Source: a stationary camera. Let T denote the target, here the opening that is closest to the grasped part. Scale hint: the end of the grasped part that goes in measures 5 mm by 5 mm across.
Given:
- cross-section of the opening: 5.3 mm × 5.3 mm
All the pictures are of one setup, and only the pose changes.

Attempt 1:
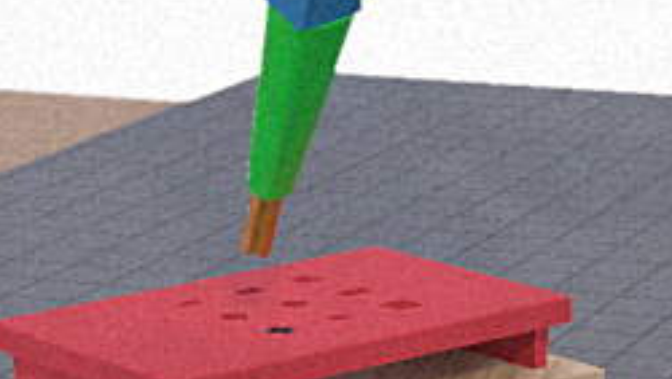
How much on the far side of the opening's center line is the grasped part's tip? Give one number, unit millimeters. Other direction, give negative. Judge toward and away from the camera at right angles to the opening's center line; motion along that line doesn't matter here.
1

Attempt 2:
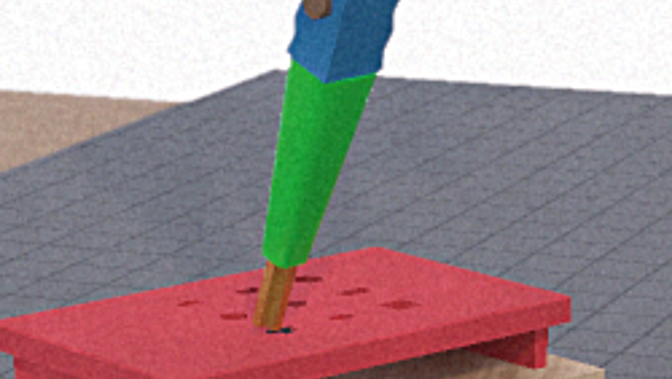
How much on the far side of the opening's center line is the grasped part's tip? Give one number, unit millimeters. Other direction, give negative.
-3

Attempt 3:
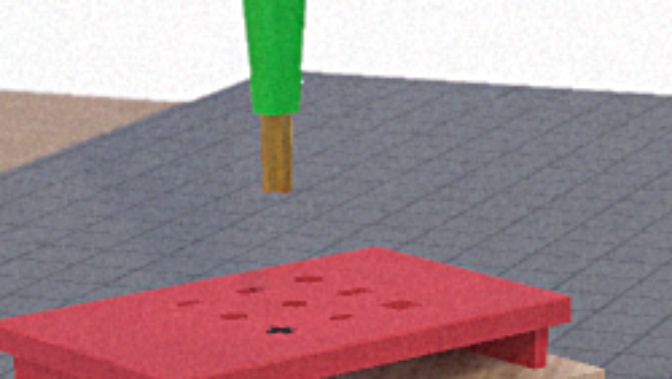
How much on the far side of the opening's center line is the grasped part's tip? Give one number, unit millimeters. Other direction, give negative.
0

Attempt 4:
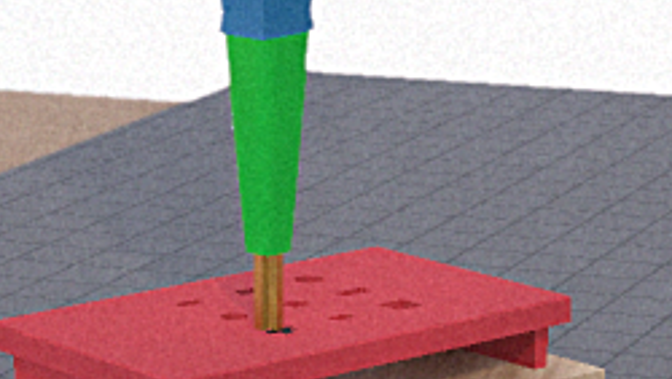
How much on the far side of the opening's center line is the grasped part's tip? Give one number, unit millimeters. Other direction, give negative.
1

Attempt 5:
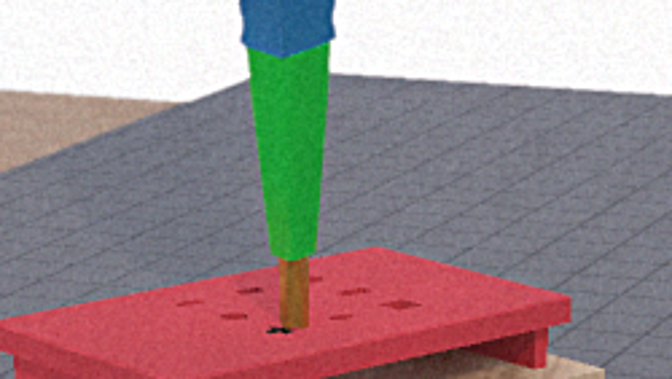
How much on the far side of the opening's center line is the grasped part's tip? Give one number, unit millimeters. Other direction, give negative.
2

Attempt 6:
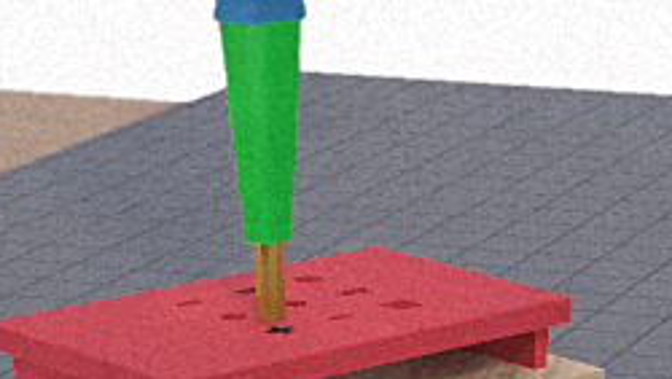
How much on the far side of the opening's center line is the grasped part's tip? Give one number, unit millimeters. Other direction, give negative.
3
